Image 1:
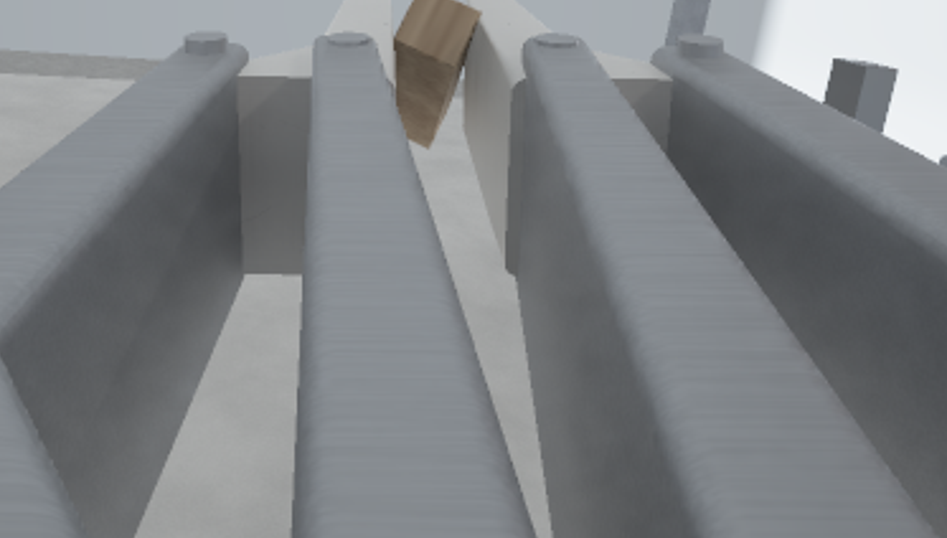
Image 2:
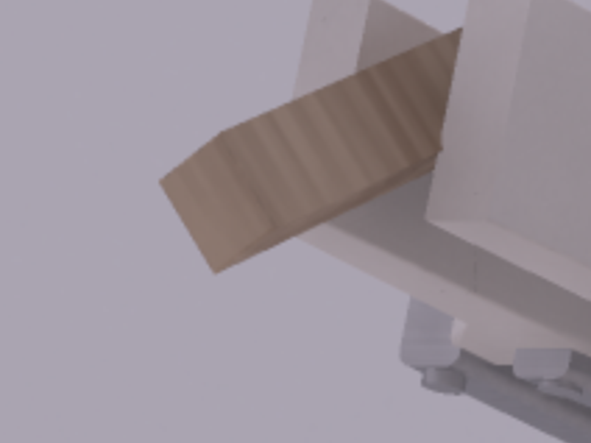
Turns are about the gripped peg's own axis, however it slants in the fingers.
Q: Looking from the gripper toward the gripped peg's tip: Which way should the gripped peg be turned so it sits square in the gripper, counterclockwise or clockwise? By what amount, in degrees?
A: Counterclockwise, 26°
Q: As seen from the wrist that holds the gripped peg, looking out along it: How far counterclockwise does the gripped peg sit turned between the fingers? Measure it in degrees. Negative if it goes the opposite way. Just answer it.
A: -26
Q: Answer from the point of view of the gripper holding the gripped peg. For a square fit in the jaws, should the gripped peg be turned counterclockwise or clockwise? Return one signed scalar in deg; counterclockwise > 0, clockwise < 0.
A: 26
